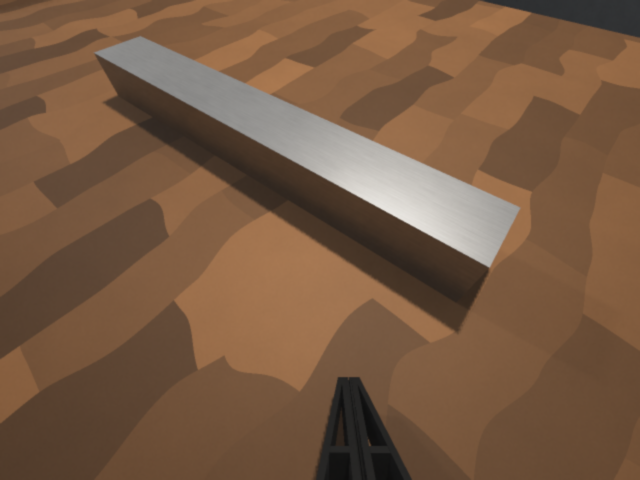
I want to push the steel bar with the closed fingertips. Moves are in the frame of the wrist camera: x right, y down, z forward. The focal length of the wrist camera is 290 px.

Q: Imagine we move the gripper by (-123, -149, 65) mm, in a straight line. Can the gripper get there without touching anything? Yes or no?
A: Yes

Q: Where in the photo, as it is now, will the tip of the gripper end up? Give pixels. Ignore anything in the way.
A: (123, 71)

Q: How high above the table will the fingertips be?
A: 40 mm

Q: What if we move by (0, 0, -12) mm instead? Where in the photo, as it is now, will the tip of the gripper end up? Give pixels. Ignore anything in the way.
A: (352, 408)

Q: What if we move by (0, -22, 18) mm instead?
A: (344, 312)

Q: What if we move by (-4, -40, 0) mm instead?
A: (337, 272)

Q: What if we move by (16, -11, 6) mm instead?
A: (390, 350)
